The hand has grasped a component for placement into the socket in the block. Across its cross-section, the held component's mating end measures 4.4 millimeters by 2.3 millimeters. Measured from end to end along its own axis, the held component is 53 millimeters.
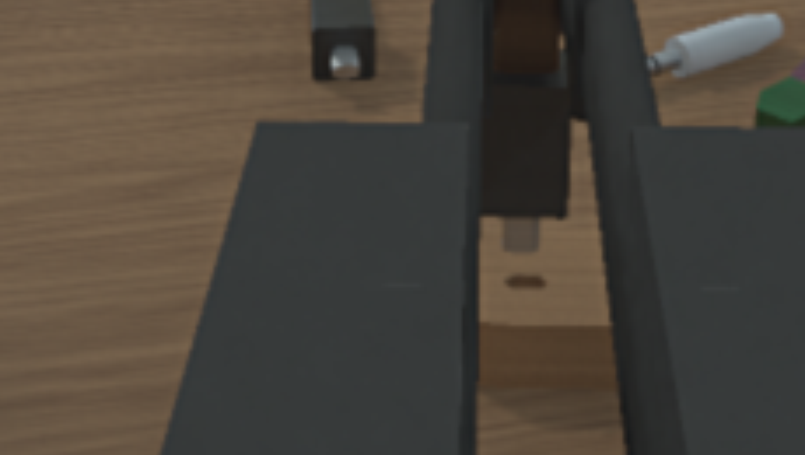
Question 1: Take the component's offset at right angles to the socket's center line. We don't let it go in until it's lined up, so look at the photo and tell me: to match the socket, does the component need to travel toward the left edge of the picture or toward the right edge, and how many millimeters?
Toward the right edge, 0.8 mm

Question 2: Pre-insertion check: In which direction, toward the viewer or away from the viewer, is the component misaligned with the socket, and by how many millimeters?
Toward the viewer, 11.7 mm

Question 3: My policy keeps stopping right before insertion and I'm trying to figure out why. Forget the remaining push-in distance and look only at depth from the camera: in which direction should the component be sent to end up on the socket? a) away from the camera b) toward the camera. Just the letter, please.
a
